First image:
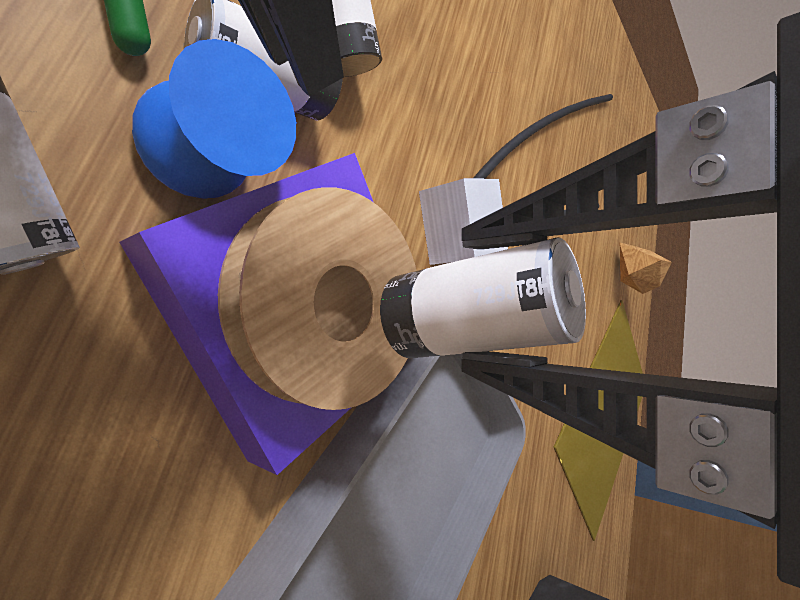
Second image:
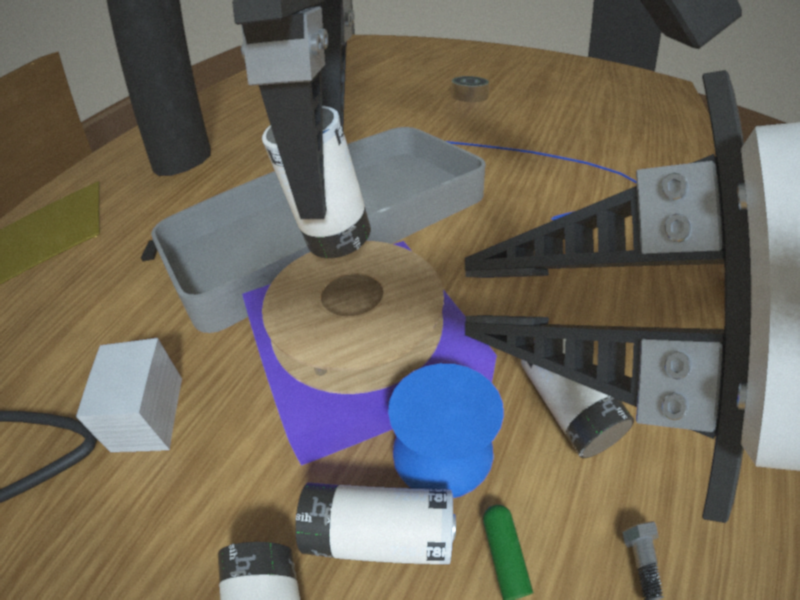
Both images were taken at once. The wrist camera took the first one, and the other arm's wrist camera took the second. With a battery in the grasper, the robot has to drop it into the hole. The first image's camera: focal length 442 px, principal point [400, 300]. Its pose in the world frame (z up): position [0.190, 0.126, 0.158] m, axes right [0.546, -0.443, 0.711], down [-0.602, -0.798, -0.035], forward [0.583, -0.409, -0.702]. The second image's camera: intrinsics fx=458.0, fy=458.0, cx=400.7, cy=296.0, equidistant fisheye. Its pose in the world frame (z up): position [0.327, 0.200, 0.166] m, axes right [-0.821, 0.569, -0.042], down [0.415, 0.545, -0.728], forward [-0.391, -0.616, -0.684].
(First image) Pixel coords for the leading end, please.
[406, 316]

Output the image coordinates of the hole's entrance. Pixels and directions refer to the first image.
[347, 303]

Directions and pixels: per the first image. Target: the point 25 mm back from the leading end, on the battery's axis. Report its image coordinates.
[478, 304]

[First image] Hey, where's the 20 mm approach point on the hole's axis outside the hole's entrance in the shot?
[386, 301]

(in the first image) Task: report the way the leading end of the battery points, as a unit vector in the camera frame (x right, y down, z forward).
[-0.79, 0.15, 0.60]

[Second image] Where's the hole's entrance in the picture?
[351, 292]

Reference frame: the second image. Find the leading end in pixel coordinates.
[338, 235]

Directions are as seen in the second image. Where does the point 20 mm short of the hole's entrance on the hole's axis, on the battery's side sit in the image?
[345, 254]

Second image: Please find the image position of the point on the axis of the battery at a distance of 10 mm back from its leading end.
[331, 216]

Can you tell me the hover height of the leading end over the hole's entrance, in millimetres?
25.7

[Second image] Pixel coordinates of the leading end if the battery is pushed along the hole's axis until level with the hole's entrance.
[346, 284]

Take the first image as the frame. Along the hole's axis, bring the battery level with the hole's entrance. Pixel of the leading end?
[353, 317]

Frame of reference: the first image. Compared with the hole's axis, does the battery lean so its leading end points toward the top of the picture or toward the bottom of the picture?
down

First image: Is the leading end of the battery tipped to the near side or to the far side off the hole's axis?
near side

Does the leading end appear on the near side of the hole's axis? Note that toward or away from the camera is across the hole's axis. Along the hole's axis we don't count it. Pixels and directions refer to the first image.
no

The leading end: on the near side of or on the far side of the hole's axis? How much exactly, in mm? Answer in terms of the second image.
5.4 mm to the far side

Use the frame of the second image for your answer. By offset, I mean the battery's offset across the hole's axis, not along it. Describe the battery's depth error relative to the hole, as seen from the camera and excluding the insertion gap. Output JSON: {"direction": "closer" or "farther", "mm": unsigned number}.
{"direction": "farther", "mm": 5.4}
